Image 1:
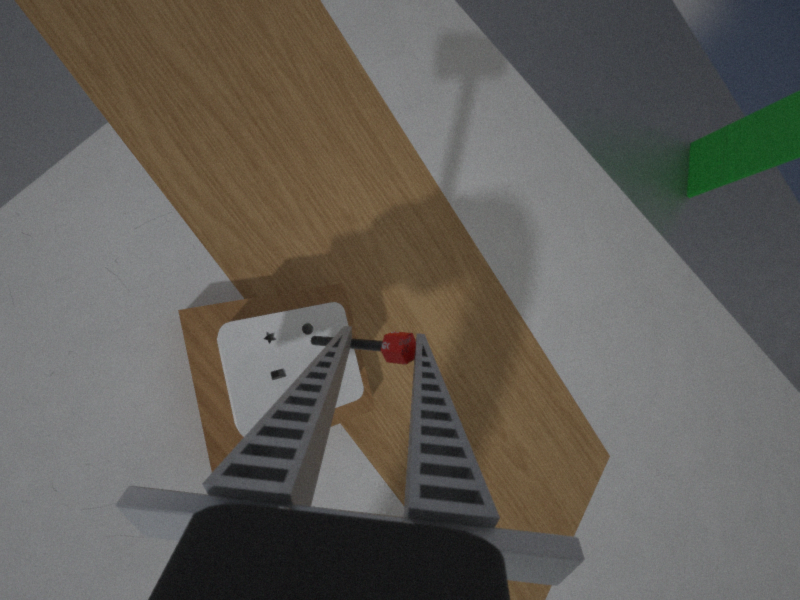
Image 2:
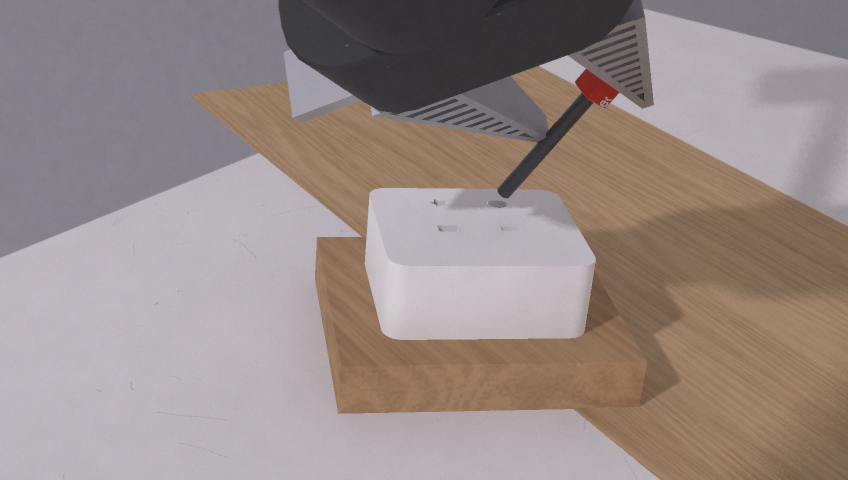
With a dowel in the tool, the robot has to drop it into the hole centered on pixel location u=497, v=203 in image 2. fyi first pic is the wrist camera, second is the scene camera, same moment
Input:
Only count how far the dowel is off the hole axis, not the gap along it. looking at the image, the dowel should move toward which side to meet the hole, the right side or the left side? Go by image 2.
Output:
the left side
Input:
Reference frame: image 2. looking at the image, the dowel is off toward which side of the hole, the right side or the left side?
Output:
the right side
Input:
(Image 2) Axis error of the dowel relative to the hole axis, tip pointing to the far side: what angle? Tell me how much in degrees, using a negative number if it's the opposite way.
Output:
8.5
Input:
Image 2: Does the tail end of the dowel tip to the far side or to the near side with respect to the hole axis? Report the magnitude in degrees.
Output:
Near side, 8.5°
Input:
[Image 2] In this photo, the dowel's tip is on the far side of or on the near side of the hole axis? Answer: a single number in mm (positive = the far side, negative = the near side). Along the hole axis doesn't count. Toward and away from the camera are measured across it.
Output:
-8
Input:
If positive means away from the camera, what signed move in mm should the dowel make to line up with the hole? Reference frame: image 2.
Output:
+8 mm
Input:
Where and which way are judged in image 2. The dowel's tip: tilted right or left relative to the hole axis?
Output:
Left
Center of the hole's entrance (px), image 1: (307, 328)
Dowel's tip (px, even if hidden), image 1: (313, 340)
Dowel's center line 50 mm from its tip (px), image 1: (385, 346)
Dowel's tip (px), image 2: (502, 194)
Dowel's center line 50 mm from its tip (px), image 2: (588, 96)
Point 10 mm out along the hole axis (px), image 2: (500, 178)
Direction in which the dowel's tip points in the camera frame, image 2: [-0.56, 0.65, 0.52]
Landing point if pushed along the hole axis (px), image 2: (500, 212)
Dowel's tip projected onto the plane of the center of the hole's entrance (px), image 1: (310, 341)
